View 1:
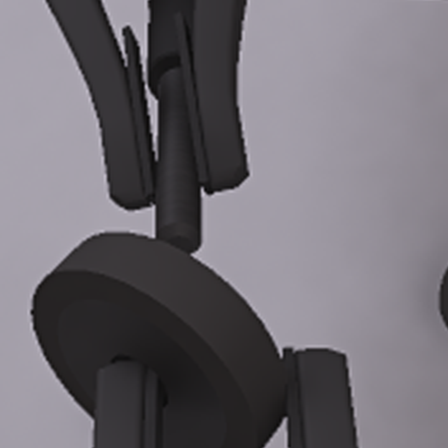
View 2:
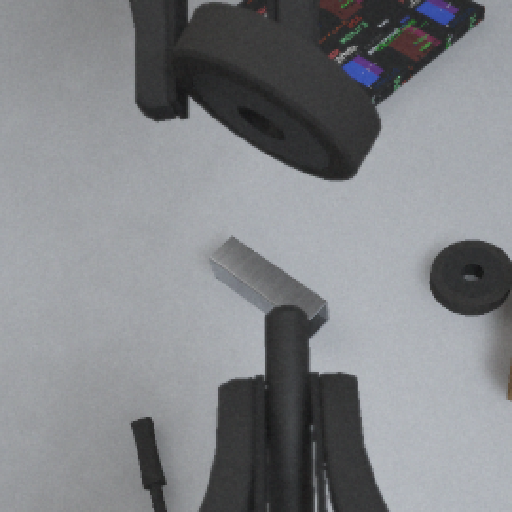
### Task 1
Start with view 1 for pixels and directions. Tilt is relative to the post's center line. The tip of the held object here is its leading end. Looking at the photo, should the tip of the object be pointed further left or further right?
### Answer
It should be pointed further left.
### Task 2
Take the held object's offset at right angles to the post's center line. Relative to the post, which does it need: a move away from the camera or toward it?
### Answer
away
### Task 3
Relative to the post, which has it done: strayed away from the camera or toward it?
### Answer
toward
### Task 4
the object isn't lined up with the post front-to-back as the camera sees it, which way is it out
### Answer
forward, toward the camera
